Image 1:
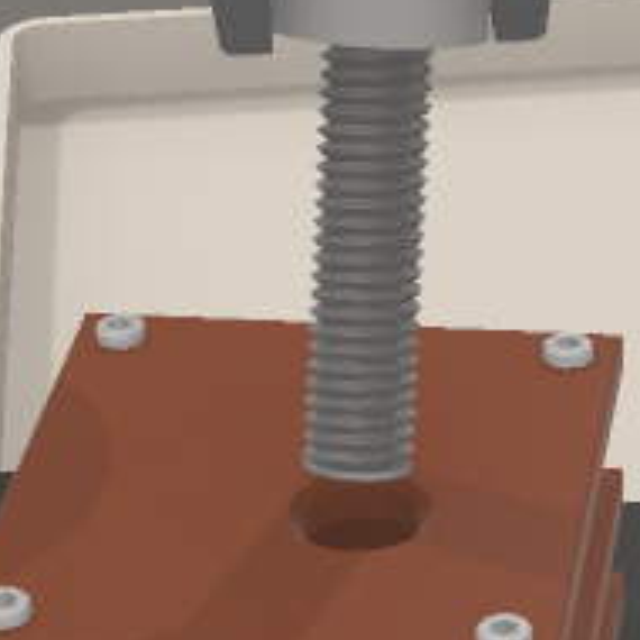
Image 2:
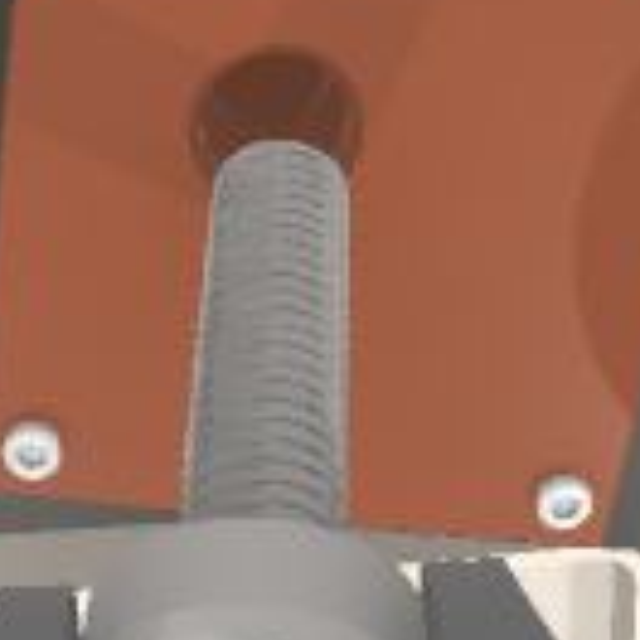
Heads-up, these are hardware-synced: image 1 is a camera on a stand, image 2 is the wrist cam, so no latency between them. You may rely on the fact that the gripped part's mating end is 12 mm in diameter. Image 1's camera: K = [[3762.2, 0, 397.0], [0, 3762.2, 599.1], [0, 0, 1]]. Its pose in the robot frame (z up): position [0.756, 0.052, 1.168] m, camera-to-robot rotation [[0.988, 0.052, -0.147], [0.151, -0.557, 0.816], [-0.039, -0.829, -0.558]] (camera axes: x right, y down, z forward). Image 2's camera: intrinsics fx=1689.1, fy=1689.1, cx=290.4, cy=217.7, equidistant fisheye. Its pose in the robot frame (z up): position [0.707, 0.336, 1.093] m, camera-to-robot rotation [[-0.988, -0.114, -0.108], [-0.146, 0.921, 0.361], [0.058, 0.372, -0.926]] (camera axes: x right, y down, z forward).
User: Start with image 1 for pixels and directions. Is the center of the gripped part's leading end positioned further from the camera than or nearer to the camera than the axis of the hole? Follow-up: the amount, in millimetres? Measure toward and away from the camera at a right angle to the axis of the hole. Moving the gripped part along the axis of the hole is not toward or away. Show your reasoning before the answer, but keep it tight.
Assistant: Image 1: leading end at (357, 468), hole at (360, 511)
Image 2: leading end at (281, 190), hole at (275, 128)
Let g be the gap along the axis, d the offset away from image 1's camera, and s the offset to the right in image 1
s ≈ -0.1 mm
In image 1 it looks 4.5 mm out along the axis: 0.84 g + 0.54 d = 4.5
In image 2 it looks 5.4 mm out along the axis: 0.33 g + 0.94 d - 0.09 s = 5.4
Solving: g = 2.2 mm, d = 5.0 mm
Final answer: 5.0 mm further
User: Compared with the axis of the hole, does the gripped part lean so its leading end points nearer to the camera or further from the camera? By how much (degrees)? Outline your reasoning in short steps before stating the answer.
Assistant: If it were straight, the gripped part would be seen about 58° from end-on
It's seen about 76° from end-on
Its tail end leans 76 - 58 = 18° further from the camera, so its leading end points nearer to the camera
Final answer: 18° nearer
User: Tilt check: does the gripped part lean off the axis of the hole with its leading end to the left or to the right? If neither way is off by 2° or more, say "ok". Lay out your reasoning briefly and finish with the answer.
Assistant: Leading end at (357, 468)
30 mm back along its center line: (371, 189)
If it were straight, that would be at (344, 219)
The difference has a component of 28.9 px to the right
At about 9.69 px/mm, that's 28.9 / 9.69 = 3.0 mm
Its tail end leans asin(3.0 / 30) = 6° that way, so its leading end points to the left
Final answer: left
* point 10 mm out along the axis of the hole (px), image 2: (282, 167)
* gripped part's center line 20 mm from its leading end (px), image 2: (271, 352)
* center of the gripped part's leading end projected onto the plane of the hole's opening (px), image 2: (279, 181)
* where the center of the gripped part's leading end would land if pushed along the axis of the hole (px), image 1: (358, 486)
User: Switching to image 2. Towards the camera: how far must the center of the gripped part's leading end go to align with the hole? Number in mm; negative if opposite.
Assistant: 4.9
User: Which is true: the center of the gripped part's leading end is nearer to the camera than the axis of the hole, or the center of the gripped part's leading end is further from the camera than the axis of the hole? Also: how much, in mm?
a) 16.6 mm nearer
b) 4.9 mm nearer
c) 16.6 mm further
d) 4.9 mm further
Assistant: d
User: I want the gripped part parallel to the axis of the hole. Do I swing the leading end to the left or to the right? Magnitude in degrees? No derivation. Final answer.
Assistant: 7° left
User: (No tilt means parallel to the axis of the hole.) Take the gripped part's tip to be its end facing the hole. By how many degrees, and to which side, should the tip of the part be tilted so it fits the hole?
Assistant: 7° to the left
